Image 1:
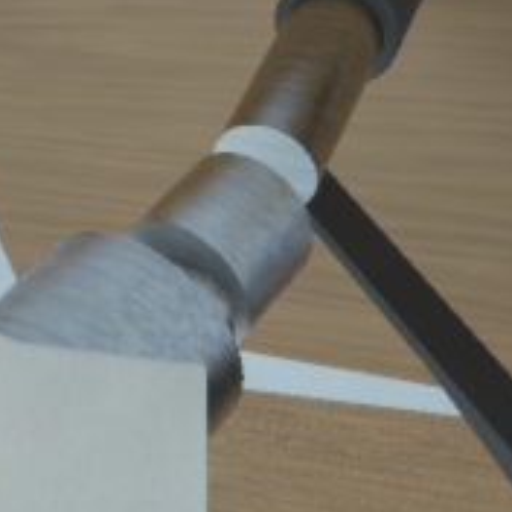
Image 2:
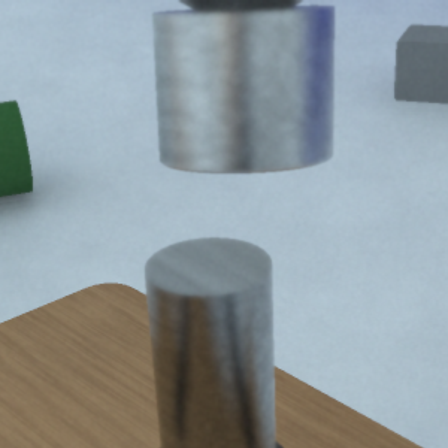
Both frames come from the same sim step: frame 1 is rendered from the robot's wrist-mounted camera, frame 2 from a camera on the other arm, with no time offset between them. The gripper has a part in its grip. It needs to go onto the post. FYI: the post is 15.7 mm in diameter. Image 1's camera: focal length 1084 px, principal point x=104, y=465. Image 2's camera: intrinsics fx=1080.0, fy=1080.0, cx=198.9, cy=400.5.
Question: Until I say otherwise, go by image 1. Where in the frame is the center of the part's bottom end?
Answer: x=247, y=218
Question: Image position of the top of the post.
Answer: x=264, y=169
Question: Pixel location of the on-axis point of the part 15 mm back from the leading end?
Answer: x=186, y=284
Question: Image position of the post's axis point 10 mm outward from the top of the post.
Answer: x=239, y=218
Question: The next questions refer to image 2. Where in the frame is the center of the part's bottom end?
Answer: x=246, y=158
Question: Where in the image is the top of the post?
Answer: x=208, y=265
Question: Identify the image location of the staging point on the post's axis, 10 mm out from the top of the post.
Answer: x=203, y=188
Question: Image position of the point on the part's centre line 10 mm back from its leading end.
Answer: x=244, y=68
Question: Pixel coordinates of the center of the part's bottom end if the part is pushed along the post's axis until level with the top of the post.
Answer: x=249, y=263
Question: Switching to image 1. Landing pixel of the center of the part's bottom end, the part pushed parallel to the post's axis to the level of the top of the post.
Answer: x=282, y=150
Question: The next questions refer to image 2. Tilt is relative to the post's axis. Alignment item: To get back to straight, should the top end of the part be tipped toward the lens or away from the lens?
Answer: The top end should be tipped 12° toward the lens.
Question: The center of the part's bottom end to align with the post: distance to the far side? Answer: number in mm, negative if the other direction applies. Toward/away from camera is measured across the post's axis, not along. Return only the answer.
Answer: 0.0
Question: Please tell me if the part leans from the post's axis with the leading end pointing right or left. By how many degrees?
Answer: 1° left
